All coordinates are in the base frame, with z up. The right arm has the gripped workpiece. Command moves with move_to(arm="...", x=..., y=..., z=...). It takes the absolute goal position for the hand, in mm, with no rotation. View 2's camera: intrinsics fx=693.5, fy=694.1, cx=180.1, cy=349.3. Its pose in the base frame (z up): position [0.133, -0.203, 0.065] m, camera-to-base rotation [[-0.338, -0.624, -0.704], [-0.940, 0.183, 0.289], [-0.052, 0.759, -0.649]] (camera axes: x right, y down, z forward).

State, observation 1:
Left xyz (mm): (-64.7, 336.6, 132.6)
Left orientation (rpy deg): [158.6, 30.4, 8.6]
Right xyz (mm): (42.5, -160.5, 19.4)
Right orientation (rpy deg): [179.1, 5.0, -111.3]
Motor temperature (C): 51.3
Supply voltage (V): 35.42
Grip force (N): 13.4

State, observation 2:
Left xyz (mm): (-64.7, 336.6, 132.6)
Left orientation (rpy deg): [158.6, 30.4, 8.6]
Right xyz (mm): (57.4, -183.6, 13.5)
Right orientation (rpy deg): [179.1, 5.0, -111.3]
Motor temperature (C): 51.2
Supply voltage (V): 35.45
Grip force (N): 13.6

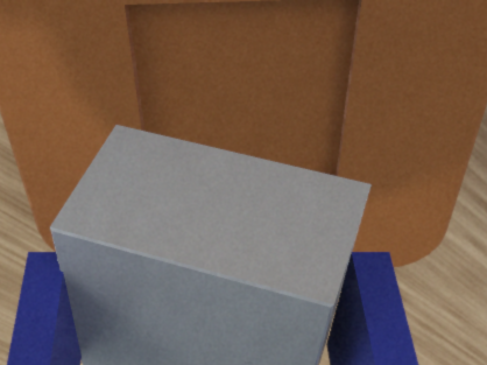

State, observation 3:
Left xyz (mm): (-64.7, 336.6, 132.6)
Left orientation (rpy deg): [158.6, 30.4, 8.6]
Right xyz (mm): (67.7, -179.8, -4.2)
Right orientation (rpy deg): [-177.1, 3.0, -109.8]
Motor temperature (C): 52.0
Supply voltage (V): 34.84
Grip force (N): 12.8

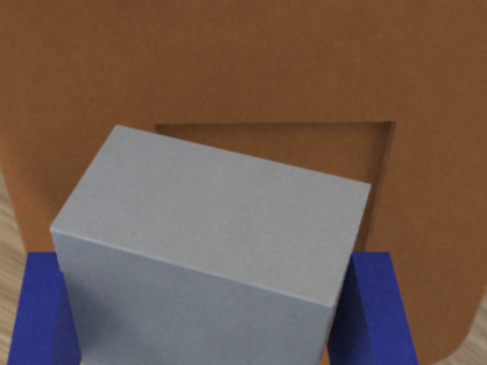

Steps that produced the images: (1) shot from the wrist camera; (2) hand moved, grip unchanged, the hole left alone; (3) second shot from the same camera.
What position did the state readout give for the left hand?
(-64.7, 336.6, 132.6)
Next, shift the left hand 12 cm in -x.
move_to(arm="left", x=-184.7, y=336.6, z=132.6)
